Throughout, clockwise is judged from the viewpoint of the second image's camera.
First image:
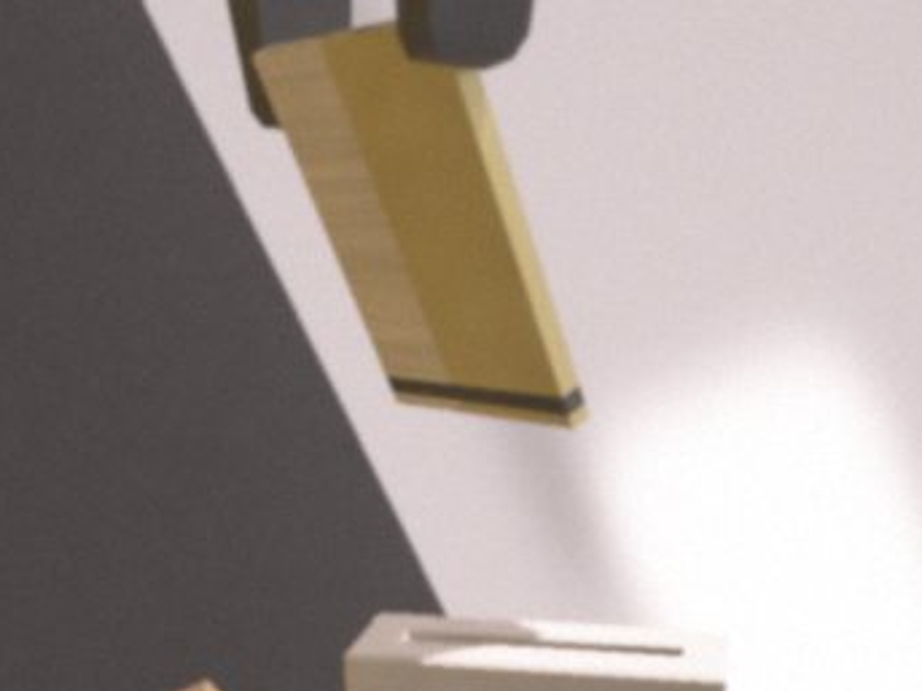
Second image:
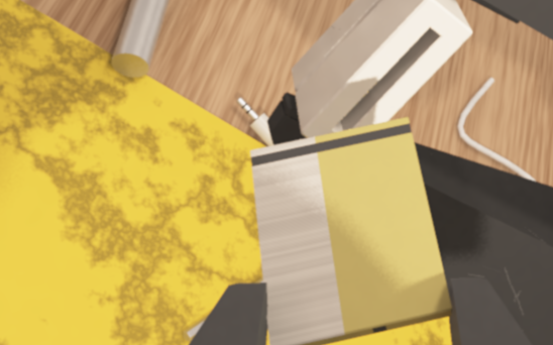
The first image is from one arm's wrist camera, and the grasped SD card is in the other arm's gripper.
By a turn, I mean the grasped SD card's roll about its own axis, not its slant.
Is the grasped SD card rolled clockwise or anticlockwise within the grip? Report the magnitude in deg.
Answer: 8 degrees anticlockwise

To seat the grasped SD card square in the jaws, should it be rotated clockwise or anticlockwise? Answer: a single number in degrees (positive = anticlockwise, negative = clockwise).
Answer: -8

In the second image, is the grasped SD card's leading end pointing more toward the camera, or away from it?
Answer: Away
